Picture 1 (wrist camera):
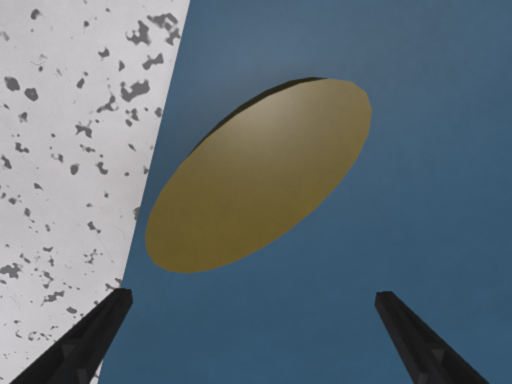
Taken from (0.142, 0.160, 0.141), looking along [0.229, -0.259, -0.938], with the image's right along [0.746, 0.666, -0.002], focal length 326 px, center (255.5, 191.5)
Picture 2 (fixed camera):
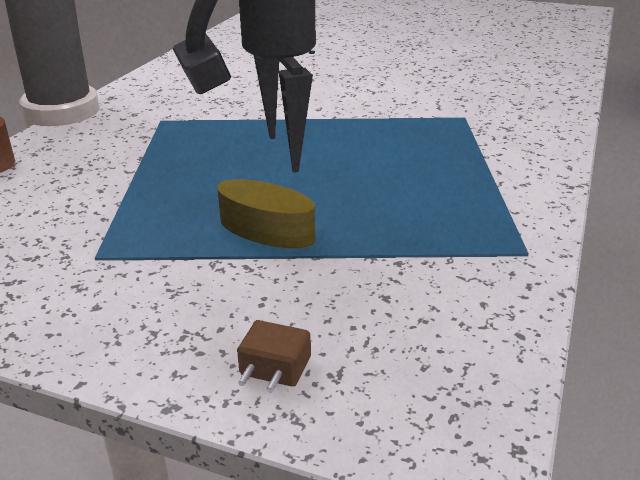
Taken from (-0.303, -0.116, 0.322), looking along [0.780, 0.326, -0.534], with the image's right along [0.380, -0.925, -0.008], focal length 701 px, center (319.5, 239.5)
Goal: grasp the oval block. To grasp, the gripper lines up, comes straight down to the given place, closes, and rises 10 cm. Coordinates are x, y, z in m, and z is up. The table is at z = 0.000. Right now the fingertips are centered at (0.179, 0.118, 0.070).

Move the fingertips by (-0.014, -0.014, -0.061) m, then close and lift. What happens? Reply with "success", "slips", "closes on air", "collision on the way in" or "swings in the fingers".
collision on the way in

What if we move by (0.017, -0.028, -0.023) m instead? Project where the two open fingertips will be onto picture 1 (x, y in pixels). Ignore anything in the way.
(150, 327) and (326, 329)

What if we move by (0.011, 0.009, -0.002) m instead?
(187, 292) and (424, 295)

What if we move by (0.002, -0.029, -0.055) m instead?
(144, 258) and (287, 260)

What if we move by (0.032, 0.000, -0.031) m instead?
(233, 288) and (403, 290)
